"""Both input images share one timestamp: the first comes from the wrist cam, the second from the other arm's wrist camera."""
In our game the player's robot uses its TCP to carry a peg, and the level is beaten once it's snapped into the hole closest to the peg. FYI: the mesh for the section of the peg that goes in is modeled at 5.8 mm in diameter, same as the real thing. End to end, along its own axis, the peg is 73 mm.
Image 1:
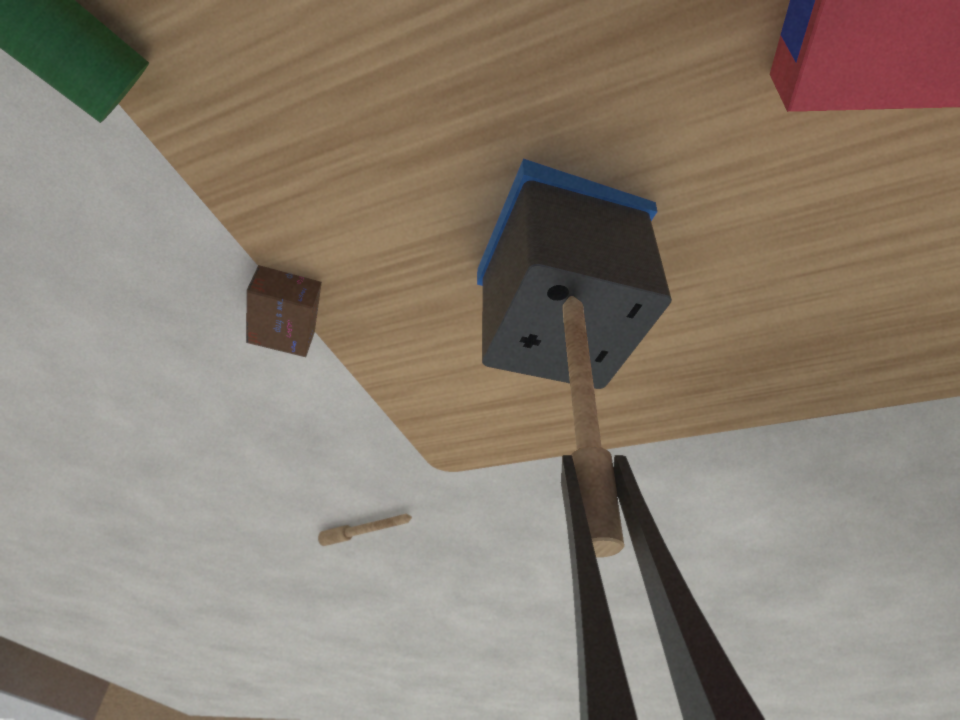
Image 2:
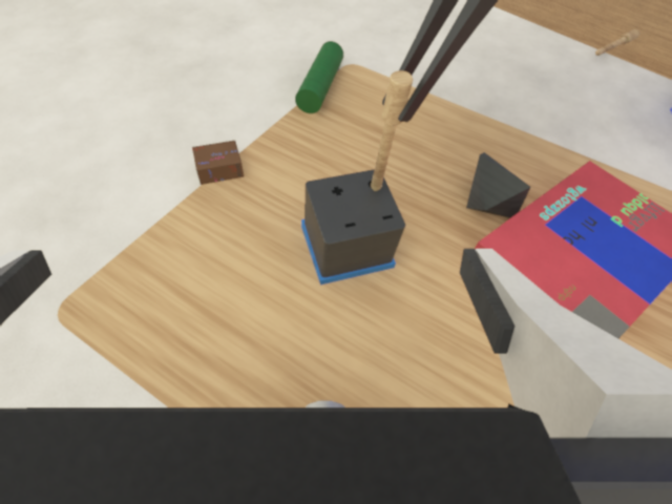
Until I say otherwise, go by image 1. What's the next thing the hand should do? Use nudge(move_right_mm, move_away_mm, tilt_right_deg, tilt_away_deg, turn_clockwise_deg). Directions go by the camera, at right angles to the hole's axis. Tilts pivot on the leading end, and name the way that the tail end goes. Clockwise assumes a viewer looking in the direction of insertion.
nudge(-3.6, -2.5, 0, 0, 0)
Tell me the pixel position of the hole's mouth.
(557, 292)
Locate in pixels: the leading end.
(571, 298)
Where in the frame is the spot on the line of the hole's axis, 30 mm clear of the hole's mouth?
(566, 377)
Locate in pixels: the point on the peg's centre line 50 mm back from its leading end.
(589, 451)
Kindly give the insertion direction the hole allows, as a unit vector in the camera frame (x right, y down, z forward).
[0.01, -0.77, 0.64]
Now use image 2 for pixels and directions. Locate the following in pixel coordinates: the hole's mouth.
(373, 184)
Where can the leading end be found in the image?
(375, 190)
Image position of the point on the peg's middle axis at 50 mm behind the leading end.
(391, 121)
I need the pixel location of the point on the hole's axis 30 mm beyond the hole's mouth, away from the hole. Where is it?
(382, 146)
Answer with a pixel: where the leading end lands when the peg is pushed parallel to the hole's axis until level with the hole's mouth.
(375, 190)
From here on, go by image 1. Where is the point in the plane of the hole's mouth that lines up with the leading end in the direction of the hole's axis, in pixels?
(571, 297)
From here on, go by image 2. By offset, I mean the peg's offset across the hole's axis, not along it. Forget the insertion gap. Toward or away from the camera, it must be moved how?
Away from the camera
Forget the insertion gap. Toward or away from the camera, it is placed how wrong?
Too much toward the camera
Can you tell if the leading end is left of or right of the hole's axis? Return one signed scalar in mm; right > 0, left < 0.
1.7
